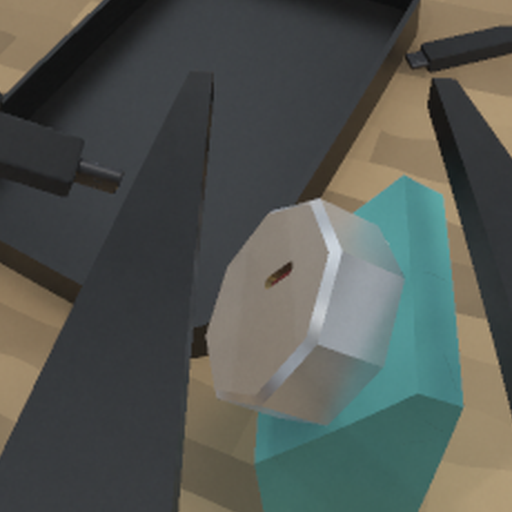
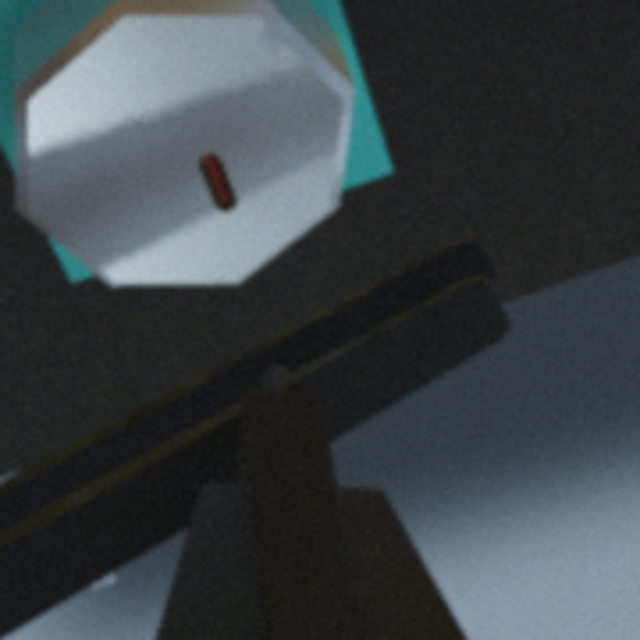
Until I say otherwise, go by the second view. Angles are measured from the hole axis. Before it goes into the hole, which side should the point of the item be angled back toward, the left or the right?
It should be angled back toward the left.
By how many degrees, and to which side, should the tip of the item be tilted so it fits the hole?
2° to the left
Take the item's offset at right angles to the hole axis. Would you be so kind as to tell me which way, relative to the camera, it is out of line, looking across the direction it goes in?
Away from the camera
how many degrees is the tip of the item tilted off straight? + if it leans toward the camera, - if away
-13°
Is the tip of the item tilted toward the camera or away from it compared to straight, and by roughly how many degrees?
Away from the camera, 13°
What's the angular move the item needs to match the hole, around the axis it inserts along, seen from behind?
22 degrees counterclockwise
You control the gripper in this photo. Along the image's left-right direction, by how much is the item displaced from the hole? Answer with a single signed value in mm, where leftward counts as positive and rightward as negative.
-1 mm
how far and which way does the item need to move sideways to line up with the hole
1 mm left
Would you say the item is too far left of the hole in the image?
No
